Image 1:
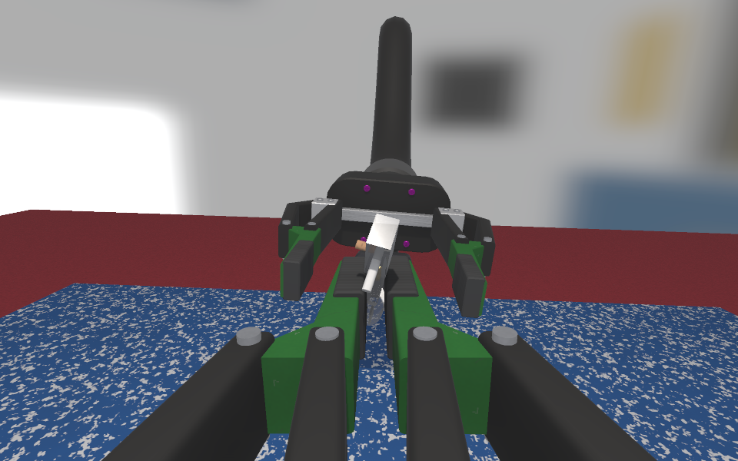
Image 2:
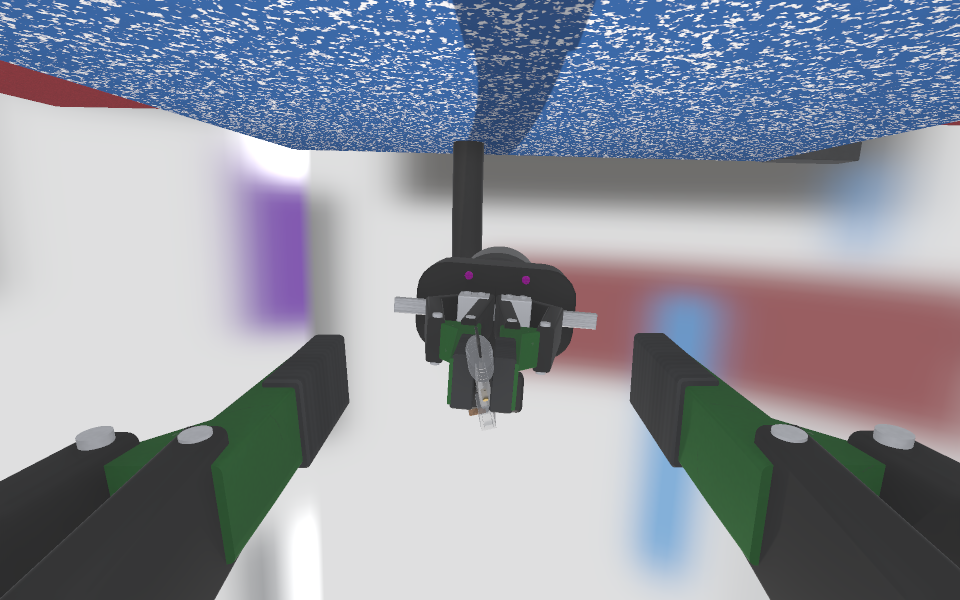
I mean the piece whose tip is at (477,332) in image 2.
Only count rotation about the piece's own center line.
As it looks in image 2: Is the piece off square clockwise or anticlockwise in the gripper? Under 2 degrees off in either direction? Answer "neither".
anticlockwise
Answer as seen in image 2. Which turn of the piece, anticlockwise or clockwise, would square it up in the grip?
clockwise
